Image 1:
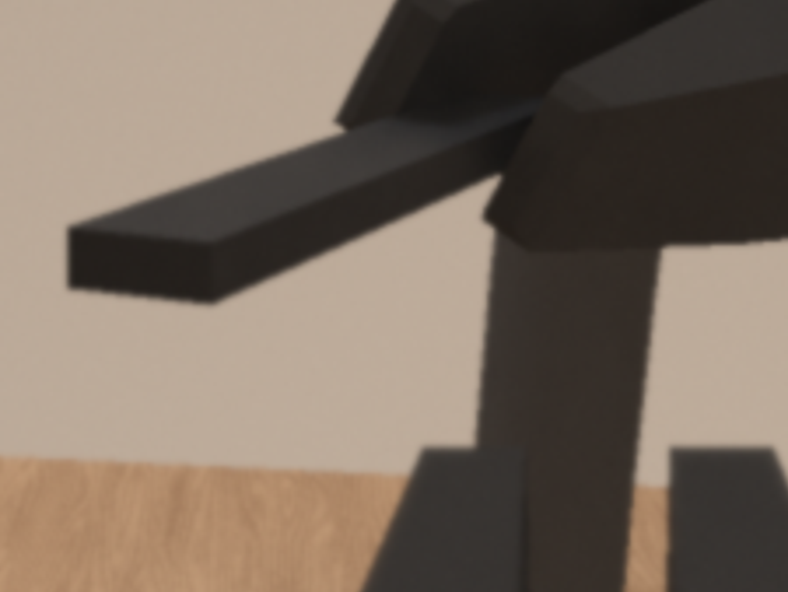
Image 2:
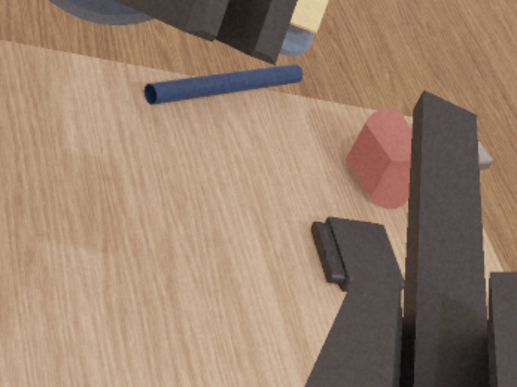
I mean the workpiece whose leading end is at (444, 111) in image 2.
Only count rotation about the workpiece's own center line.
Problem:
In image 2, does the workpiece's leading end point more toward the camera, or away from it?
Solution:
away

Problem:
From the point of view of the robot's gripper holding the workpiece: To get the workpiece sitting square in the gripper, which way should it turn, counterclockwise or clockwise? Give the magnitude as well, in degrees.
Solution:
counterclockwise, 27°

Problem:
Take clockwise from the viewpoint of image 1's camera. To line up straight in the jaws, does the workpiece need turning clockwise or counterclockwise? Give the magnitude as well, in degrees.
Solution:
clockwise, 27°
